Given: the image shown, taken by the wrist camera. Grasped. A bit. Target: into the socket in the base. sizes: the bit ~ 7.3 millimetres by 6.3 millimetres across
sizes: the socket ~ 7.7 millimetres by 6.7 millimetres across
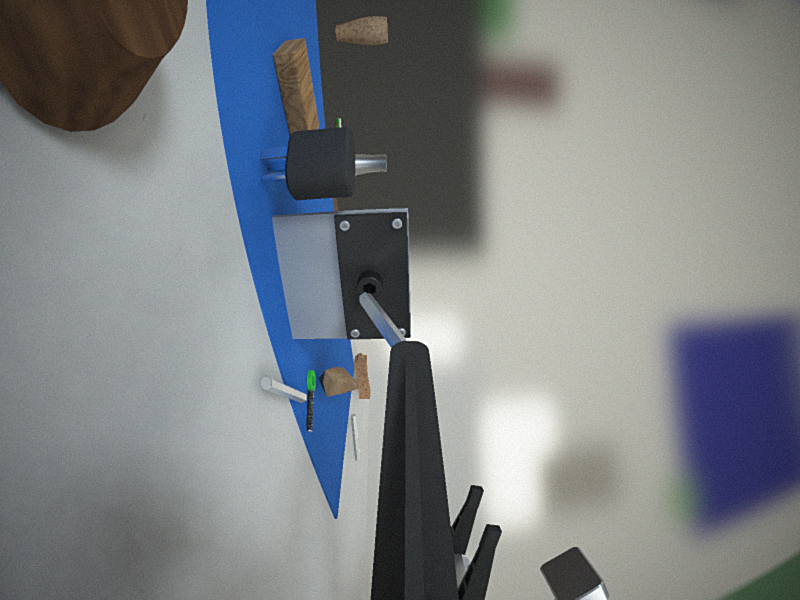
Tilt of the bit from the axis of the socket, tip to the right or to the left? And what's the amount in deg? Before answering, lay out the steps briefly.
Tip at (365, 297)
30 mm back along its center line: (384, 324)
If it were straight, that would be at (359, 328)
The difference has a component of 24.0 px to the right
At about 2.18 px/mm, that's 24.0 / 2.18 = 11.0 mm
Its rear end leans asin(11.0 / 30) = 22° that way, so its tip points to the left
Answer: left, 22°

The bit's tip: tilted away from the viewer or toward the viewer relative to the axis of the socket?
away
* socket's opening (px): (369, 289)
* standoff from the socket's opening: 10.1 mm
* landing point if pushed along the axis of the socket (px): (366, 289)
